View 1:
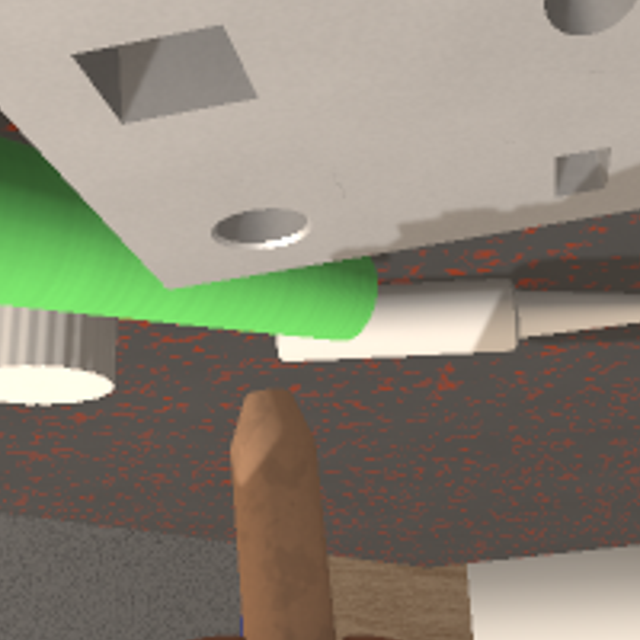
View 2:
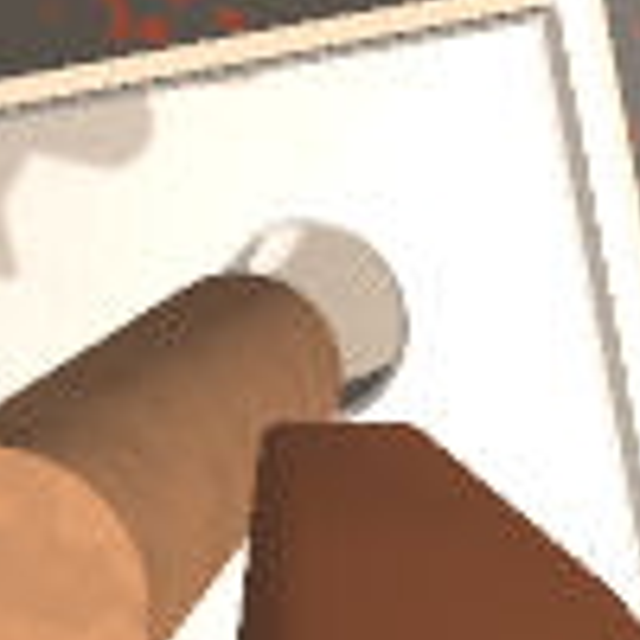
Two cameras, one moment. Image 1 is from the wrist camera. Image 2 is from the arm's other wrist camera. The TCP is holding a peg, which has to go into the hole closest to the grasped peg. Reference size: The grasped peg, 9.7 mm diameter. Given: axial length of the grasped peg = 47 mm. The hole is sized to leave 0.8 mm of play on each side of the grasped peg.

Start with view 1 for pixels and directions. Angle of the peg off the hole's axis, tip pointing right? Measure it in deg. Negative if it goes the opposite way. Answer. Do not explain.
0
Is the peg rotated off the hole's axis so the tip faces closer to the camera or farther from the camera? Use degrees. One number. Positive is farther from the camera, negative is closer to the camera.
-1
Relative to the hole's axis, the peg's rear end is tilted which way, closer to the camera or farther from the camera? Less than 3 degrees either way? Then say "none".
none
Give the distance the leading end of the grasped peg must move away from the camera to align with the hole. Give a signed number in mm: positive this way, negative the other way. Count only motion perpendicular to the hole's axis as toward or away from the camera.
-1.7
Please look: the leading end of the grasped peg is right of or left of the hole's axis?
left
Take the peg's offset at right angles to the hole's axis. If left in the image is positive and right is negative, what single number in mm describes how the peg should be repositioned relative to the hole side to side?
-1.2 mm
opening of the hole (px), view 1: (261, 229)
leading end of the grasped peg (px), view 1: (268, 395)
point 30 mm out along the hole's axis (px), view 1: (287, 480)
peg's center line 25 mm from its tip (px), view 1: (289, 628)
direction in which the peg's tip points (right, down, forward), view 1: [-0.10, -0.90, 0.43]
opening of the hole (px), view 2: (302, 324)
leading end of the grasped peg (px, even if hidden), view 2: (260, 354)
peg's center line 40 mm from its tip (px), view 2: (48, 550)
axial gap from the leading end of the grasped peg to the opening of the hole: 19.9 mm
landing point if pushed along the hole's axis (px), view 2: (322, 295)
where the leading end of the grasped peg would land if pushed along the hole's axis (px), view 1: (253, 236)
